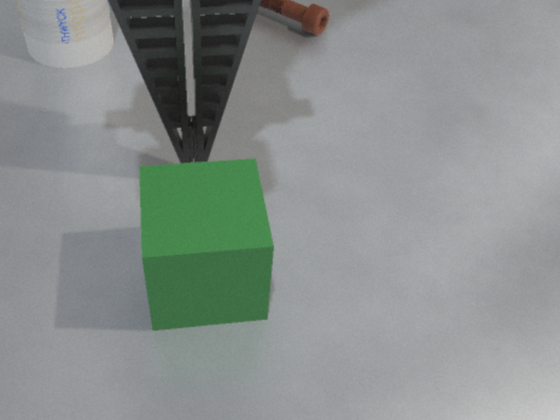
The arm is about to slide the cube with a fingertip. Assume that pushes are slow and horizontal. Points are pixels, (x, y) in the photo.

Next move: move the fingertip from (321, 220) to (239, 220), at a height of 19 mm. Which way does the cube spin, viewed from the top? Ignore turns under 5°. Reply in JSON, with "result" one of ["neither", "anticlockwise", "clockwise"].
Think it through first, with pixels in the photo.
In the photo, it goes mostly left.
The center of mass is at (204, 244).
The push's line passes above the center of mass.
Pushing left, above the center of mass, turns it counterclockwise.
Answer: {"result": "anticlockwise"}
